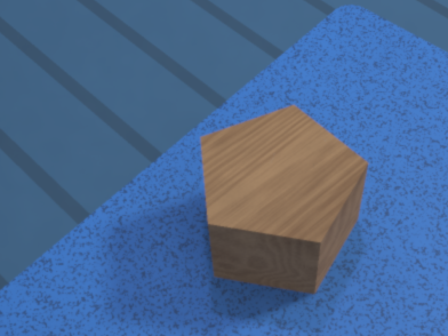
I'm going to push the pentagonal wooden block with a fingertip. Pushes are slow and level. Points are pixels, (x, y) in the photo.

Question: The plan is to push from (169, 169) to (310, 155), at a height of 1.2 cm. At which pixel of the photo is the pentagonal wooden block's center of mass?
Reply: (277, 200)

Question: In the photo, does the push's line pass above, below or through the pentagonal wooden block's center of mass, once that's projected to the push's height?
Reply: Above it

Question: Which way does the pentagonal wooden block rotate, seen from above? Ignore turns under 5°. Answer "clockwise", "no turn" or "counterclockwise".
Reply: clockwise
